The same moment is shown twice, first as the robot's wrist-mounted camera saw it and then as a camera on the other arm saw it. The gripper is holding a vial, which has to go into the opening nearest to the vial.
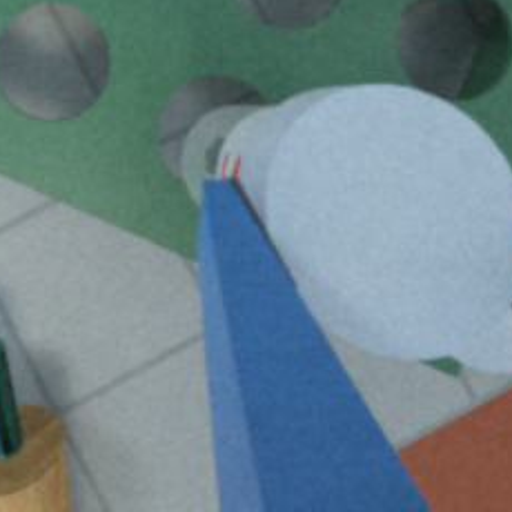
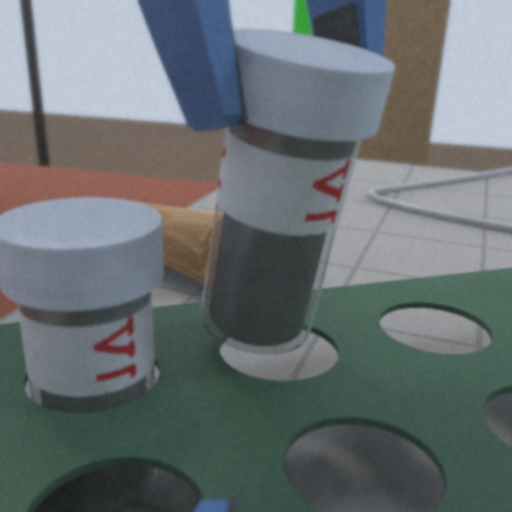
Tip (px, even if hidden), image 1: (238, 164)
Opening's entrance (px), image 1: (217, 134)
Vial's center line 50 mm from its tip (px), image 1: (363, 205)
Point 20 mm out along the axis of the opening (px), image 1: (250, 161)
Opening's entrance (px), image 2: (279, 347)
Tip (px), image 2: (255, 323)
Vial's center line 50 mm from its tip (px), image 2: (301, 90)
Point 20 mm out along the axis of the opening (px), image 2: (283, 262)
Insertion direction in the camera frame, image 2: [-0.03, 0.91, 0.41]
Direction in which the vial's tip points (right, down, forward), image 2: [-0.16, 0.84, 0.52]
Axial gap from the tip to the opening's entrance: 5 mm
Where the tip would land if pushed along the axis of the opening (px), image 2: (254, 343)
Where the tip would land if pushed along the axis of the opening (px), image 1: (231, 157)
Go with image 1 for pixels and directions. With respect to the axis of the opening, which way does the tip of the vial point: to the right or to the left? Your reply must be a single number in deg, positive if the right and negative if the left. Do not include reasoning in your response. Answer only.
0.9
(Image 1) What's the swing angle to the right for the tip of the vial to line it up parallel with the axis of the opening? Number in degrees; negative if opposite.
-0.9
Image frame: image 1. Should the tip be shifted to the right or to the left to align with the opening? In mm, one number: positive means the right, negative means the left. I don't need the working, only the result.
-3
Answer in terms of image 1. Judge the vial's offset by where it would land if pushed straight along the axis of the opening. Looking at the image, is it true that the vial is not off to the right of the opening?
No
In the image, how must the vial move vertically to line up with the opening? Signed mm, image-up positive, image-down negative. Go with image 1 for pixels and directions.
+5 mm
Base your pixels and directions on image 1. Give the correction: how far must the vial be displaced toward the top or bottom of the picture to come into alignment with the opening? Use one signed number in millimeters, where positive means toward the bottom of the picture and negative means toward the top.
-5 mm
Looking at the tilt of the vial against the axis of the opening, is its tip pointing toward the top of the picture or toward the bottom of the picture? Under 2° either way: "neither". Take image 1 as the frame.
Down
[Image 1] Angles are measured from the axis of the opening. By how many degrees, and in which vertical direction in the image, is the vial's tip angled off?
10.4° down
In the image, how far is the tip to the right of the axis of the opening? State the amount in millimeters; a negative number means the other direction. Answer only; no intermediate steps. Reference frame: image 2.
-5
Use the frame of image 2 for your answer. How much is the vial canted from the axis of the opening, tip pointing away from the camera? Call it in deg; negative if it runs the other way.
6.9
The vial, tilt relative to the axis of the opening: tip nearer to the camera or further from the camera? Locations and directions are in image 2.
Further
